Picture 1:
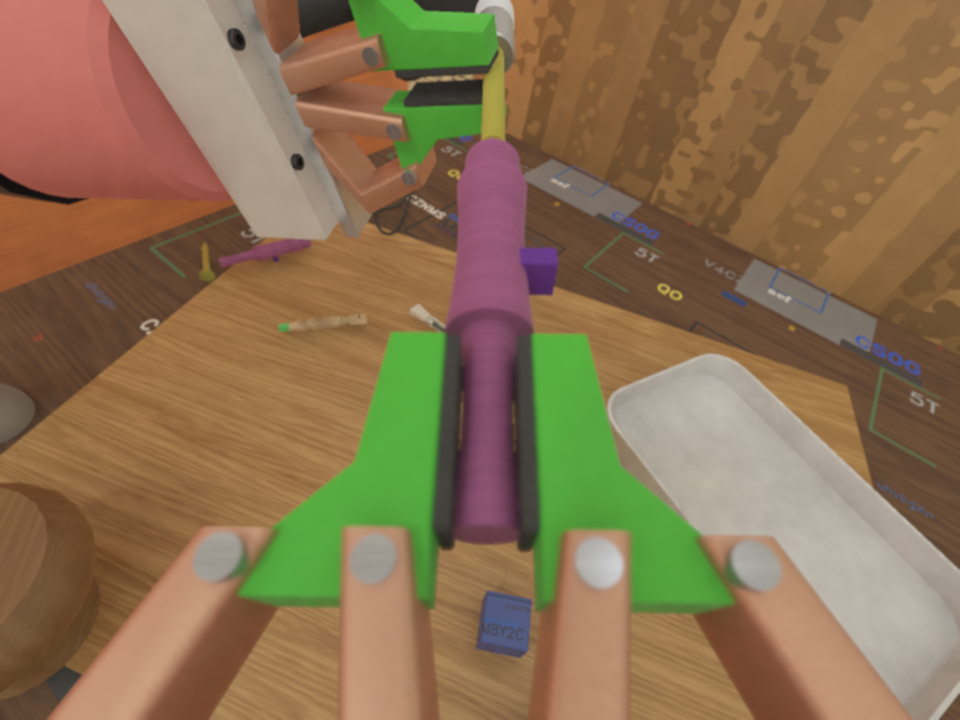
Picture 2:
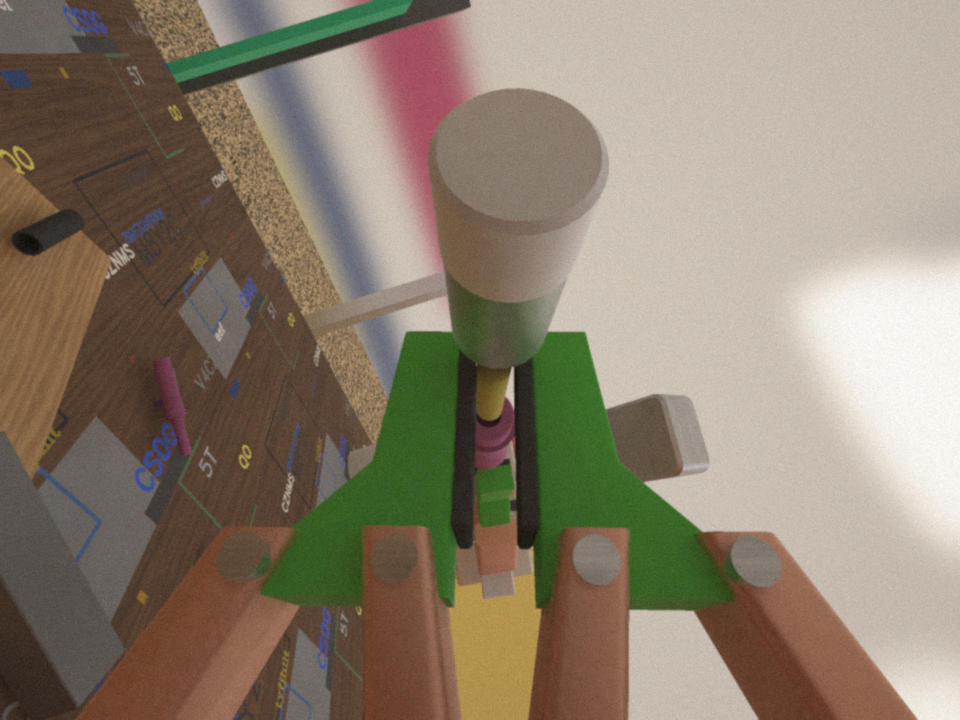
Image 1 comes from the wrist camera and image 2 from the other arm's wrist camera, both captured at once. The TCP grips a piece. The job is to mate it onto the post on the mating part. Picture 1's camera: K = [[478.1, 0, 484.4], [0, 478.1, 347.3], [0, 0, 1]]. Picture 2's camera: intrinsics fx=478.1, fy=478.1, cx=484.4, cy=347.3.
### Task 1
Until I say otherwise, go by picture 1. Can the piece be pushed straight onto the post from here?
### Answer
Yes. It's lined up and straight, so guide it straight on.
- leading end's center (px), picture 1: [492, 163]
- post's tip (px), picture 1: [493, 146]
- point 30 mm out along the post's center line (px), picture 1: [492, 238]
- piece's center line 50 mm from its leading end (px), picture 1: [488, 355]
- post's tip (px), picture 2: [489, 407]
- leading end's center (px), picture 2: [488, 414]
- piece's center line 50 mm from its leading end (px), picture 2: [485, 448]
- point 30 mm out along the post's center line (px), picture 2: [486, 433]
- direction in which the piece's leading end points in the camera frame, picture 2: [0.01, -0.35, -0.94]
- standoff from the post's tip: 6 mm
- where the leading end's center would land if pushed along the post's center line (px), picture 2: [489, 408]
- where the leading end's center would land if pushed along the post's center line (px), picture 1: [492, 146]
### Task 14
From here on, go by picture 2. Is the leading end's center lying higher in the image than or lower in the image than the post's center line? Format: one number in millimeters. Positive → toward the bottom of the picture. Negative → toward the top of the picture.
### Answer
0
